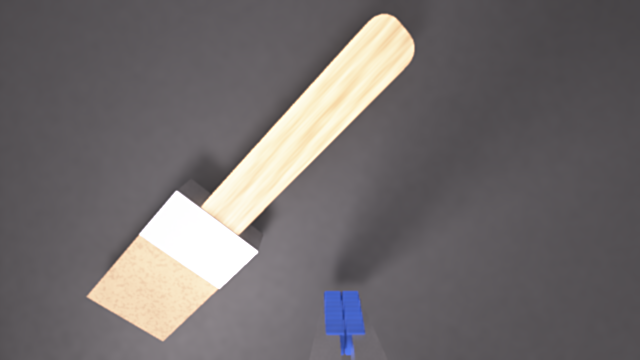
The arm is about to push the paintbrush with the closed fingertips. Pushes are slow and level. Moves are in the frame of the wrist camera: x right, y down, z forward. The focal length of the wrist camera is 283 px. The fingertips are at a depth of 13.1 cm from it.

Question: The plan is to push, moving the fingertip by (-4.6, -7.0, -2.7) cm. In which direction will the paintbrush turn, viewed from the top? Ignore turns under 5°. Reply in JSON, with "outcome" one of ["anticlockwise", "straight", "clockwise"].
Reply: {"outcome": "anticlockwise"}
